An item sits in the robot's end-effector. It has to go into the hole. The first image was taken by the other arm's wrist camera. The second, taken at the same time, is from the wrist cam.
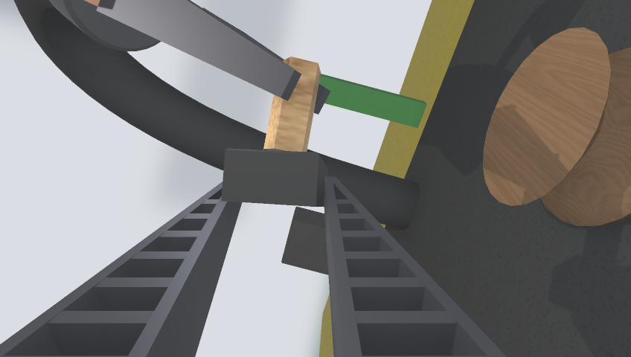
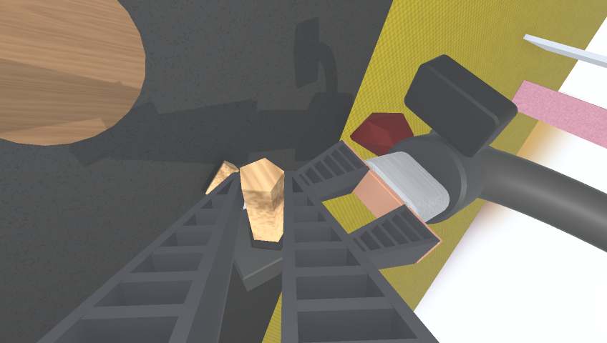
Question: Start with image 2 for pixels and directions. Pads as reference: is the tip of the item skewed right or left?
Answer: right
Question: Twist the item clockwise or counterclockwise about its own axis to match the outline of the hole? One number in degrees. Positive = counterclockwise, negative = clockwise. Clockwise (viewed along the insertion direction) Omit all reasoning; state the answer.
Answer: 1
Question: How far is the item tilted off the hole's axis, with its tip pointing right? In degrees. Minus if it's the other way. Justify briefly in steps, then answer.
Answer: Tip at (269, 226)
30 mm back along its center line: (261, 184)
If it were straight, that would be at (264, 191)
The difference has a component of 1.7 px left
At about 2.59 px/mm, that's 1.7 / 2.59 = 0.7 mm
Its back end leans asin(0.7 / 30) = 1° that way, so its tip points right
Final answer: 1
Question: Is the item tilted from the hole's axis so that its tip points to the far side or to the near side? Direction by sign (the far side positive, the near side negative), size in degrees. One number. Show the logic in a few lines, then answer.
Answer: Tip at (269, 226)
30 mm back along its center line: (261, 184)
If it were straight, that would be at (264, 191)
The difference has a component of 7.6 px to the far side
At about 2.16 px/mm, that's 7.6 / 2.16 = 3.5 mm
Its back end leans asin(3.5 / 30) = 7° that way, so its tip points to the near side
Final answer: -7
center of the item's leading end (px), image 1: (285, 152)
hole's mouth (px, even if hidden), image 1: (284, 160)
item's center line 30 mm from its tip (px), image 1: (299, 79)
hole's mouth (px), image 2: (269, 230)
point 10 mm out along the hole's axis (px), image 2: (267, 220)
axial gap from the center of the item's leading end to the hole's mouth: 2.9 mm
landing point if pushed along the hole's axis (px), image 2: (269, 229)
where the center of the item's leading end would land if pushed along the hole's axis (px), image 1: (285, 159)
